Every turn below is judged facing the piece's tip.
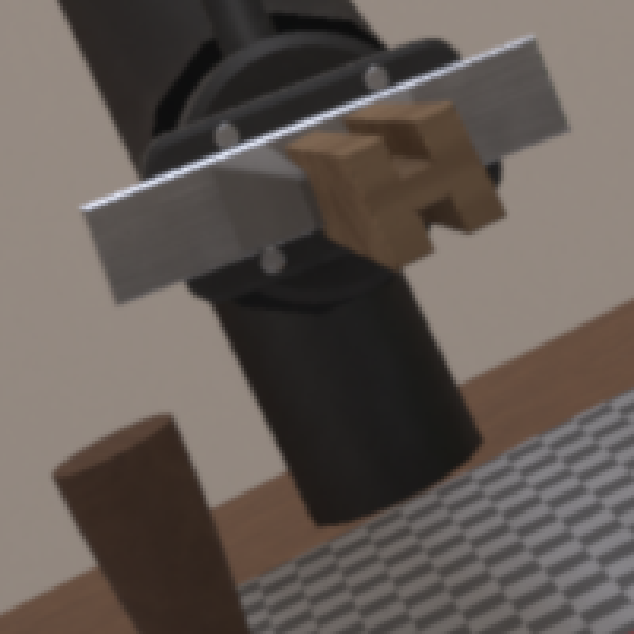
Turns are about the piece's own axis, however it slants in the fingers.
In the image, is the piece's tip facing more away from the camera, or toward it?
Toward
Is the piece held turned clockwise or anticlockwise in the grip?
Anticlockwise
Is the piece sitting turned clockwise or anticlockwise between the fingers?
Anticlockwise
